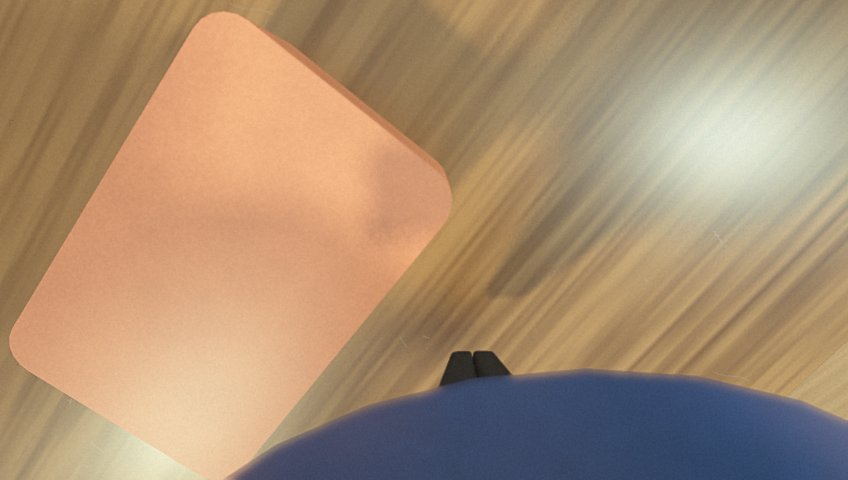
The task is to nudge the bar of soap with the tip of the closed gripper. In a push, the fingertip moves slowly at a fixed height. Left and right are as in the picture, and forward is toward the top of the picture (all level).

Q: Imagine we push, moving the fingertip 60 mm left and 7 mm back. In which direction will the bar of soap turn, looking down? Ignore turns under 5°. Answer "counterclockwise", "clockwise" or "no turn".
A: clockwise

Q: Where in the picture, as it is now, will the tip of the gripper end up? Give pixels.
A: [240, 379]

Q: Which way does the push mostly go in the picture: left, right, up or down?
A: left

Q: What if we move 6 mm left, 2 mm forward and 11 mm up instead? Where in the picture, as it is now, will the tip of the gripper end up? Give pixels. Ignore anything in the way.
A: [449, 374]
